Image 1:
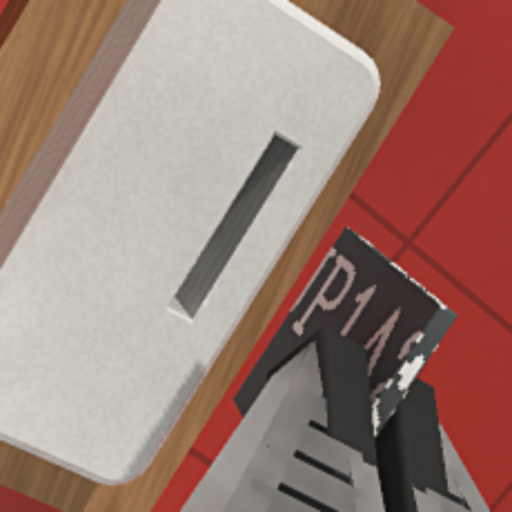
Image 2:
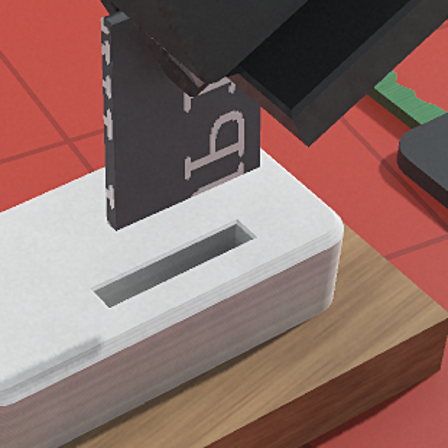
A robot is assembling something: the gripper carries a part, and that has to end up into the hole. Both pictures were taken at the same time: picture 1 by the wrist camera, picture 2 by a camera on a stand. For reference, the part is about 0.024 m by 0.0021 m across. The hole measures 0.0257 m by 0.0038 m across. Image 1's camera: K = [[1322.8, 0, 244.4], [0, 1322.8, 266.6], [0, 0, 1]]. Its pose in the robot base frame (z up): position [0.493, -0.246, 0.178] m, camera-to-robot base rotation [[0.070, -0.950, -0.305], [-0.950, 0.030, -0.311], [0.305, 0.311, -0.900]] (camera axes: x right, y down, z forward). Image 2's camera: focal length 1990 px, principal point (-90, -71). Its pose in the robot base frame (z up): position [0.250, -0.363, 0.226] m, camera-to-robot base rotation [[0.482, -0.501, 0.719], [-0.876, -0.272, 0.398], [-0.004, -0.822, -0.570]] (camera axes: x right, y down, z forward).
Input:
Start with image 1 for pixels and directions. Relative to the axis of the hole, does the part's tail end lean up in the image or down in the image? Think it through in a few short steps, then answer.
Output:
Leading end at (295, 317)
30 mm back along its center line: (371, 410)
If it were straight, that would be at (402, 426)
The difference has a component of 19.1 px up in the image
At about 9.59 px/mm, that's 19.1 / 9.59 = 2.0 mm
Its tail end leans asin(2.0 / 30) = 4° that way, so its leading end points down in the image
Answer: up

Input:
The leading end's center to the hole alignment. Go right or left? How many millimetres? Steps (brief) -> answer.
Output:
Leading end at (295, 317), hole at (233, 229)
Gap along the axis ≈ 18.0 mm
Pushed straight in, it lands at (247, 268)
Its miss has a component of 14.0 px right
Scale that way ≈ 7.55 px/mm
Offset = 14.0 / 7.55 = 1.9 mm
Answer: left, 1.9 mm

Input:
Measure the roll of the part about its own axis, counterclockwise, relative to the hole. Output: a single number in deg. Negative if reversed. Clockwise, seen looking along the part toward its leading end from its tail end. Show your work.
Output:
Across its leading end, its midline runs from (239, 402) to (352, 230)
Matched to the hole, that would run from (241, 403) to (351, 229)
So it's rolled about 1° clockwise
Answer: -1

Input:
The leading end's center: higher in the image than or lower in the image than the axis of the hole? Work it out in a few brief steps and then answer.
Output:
Leading end at (295, 317), hole at (233, 229)
Gap along the axis ≈ 18.0 mm
Pushed straight in, it lands at (247, 268)
Its miss has a component of 41.1 px down in the image
Scale that way ≈ 7.48 px/mm
Offset = 41.1 / 7.48 = 5.5 mm
Answer: lower

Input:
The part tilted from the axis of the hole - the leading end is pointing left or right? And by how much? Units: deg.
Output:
right, 6°

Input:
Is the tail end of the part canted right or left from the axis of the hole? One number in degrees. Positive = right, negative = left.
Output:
-6
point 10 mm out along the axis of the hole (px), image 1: (258, 252)
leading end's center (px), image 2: (184, 195)
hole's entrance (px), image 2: (174, 262)
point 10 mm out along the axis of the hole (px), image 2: (179, 210)
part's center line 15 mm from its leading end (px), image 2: (183, 102)
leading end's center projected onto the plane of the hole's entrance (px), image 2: (174, 292)

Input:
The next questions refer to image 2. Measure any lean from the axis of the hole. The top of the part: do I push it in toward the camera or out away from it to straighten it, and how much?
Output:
In toward the camera, 5 degrees

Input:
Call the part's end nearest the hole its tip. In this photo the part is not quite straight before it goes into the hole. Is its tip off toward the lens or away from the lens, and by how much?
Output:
Toward the lens, 5°
